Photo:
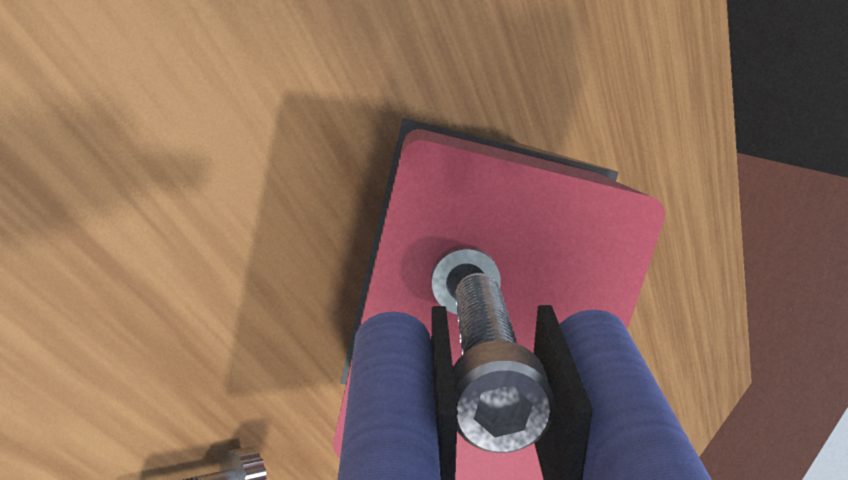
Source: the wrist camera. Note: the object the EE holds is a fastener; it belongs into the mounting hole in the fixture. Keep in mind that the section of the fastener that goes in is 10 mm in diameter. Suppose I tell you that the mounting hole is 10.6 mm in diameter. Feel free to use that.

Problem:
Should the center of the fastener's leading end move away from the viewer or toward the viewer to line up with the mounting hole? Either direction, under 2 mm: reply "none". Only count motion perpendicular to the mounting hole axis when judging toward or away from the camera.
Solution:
away
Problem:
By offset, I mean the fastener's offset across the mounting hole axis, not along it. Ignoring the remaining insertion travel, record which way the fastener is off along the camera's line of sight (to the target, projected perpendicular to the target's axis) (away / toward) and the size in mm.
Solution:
Toward, 5.9 mm
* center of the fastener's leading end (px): (477, 293)
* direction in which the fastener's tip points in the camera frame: [0.01, -0.28, 0.96]
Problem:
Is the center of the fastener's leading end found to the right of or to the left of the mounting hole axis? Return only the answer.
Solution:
right
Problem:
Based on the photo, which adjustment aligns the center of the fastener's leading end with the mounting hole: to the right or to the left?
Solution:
left
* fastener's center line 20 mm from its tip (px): (486, 333)
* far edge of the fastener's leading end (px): (483, 313)
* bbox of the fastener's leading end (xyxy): [455, 272, 499, 313]
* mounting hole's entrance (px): (466, 282)
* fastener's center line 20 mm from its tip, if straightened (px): (488, 326)
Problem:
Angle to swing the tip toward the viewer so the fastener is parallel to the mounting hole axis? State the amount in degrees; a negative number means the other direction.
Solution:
-3
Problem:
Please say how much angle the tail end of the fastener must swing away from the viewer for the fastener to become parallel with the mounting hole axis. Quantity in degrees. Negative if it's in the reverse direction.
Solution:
-3
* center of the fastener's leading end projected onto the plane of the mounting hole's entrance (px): (466, 260)
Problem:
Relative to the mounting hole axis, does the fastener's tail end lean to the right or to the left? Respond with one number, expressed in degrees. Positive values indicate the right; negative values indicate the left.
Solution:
-2
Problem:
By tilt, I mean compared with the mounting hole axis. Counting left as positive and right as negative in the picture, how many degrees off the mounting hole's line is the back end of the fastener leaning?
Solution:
2°
